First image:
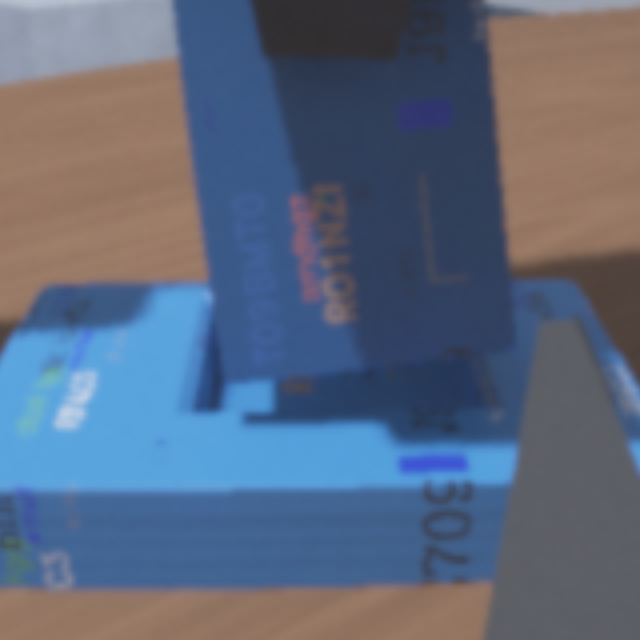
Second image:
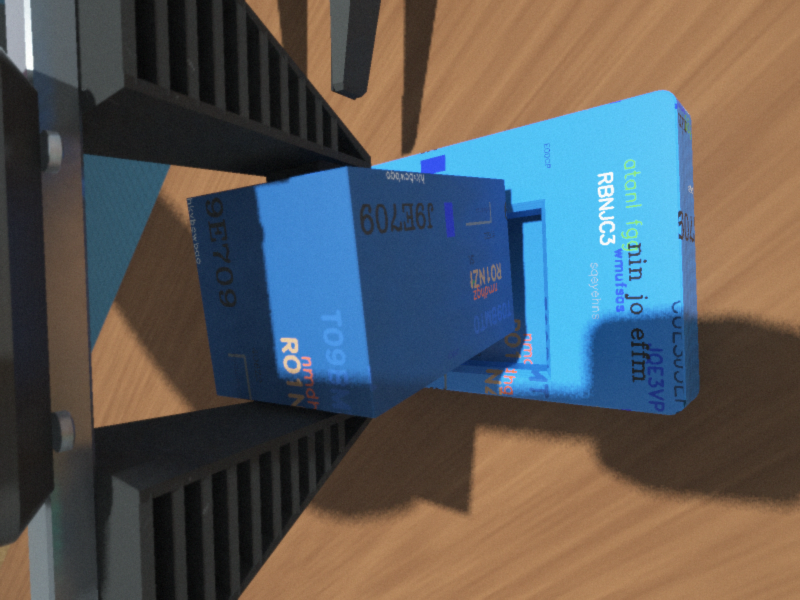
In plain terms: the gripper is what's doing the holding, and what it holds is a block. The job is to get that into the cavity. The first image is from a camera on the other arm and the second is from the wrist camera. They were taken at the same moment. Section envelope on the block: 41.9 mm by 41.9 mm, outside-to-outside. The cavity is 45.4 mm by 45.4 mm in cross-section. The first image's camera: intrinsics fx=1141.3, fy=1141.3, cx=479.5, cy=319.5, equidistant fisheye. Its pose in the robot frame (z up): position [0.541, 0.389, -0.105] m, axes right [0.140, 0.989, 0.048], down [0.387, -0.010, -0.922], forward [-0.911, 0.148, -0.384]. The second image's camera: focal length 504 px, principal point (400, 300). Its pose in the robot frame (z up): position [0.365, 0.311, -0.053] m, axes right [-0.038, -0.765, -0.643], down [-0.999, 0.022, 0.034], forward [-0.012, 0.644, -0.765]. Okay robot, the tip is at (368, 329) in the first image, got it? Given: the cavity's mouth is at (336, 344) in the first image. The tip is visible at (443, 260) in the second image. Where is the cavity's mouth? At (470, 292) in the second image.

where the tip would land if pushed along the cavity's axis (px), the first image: (367, 368)
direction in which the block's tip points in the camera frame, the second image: [0.54, -0.17, 0.83]
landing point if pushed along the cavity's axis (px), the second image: (455, 260)
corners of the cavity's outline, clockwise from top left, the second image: (409, 226), (538, 207), (543, 372), (414, 362)
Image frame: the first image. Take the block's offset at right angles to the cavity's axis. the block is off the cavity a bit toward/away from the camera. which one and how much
toward, 9.7 mm
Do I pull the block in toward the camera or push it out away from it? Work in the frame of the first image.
Push it out away from the camera, 9.7 mm.
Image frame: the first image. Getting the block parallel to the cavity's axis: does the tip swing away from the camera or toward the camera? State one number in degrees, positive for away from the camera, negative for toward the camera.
8
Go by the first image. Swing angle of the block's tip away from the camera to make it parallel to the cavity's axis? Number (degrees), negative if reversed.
8
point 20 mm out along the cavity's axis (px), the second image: (431, 294)
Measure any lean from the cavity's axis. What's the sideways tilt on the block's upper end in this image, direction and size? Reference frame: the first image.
Left, 7°
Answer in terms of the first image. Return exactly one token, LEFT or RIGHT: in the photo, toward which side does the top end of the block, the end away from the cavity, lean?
LEFT
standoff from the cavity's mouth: 6.9 mm
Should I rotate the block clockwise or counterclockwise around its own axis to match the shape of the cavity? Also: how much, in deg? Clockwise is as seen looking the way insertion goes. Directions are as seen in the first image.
1 deg counterclockwise
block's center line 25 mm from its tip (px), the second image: (398, 270)
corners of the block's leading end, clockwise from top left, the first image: (248, 311), (483, 284), (517, 351), (225, 386)
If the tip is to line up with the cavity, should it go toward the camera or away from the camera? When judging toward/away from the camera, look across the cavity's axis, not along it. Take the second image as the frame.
toward
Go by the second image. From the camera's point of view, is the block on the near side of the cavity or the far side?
The far side.
